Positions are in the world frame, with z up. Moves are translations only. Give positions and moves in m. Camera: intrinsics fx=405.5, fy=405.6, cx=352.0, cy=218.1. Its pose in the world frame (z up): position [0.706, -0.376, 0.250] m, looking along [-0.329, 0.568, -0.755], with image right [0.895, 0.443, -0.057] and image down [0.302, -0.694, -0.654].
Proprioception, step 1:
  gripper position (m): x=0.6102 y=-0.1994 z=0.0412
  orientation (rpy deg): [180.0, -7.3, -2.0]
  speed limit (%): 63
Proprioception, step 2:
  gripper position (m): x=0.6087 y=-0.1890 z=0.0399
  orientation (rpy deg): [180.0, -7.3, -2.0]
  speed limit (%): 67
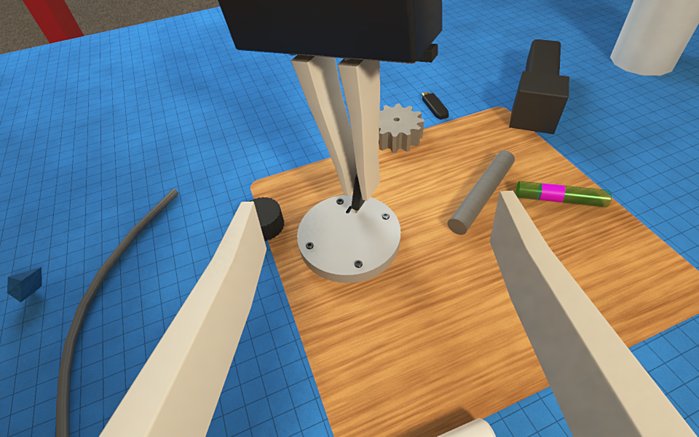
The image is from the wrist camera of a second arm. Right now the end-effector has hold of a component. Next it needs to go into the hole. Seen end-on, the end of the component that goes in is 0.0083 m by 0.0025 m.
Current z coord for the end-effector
0.0399 m
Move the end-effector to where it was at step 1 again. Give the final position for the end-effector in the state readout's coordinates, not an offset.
x=0.6102 y=-0.1994 z=0.0412
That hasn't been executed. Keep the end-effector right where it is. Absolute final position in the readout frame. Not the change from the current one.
x=0.6087 y=-0.1890 z=0.0399
